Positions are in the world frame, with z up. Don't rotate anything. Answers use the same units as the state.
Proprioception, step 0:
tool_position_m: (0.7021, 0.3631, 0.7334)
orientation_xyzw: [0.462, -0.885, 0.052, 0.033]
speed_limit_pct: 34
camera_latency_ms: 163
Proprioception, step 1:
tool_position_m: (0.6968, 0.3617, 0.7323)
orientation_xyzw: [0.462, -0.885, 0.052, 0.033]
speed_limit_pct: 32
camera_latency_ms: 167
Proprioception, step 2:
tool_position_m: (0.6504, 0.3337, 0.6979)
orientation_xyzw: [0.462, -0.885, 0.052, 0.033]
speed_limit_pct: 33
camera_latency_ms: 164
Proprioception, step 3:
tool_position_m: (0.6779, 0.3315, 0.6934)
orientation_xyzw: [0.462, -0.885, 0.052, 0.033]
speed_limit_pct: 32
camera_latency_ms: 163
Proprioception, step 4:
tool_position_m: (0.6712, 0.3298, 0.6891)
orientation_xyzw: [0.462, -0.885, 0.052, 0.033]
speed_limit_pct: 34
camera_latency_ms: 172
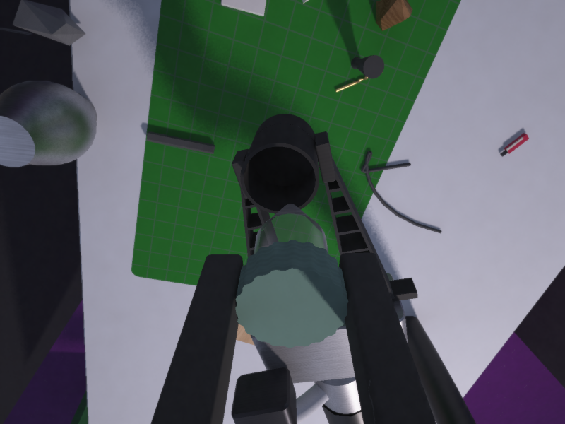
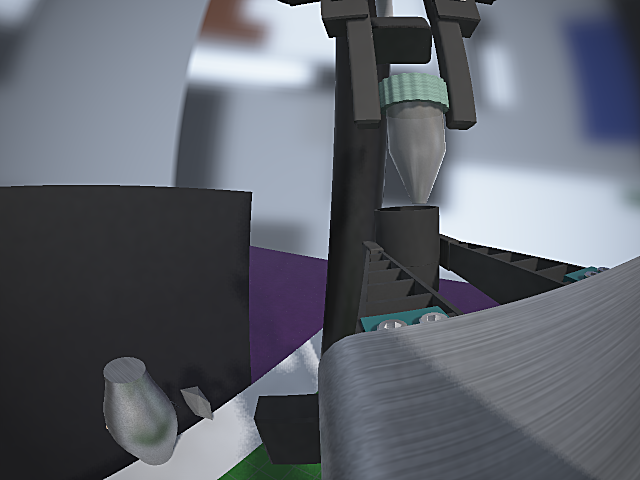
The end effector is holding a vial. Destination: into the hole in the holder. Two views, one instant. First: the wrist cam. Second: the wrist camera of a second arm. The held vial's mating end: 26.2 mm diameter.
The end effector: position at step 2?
(0.6504, 0.3337, 0.6979)
